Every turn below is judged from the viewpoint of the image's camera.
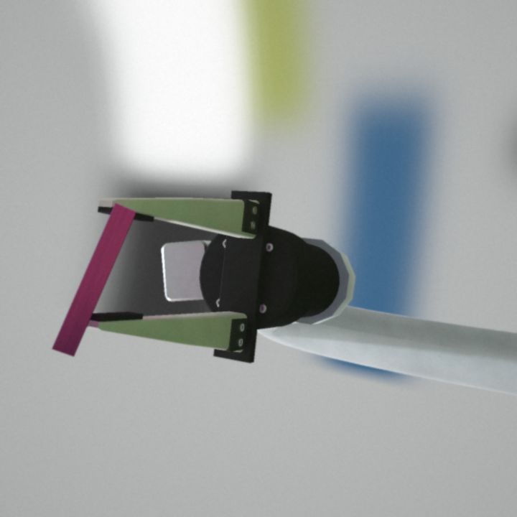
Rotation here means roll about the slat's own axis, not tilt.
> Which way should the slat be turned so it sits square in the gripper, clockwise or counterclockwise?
counterclockwise

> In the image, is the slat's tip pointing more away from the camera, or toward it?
toward

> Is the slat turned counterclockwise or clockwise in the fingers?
clockwise
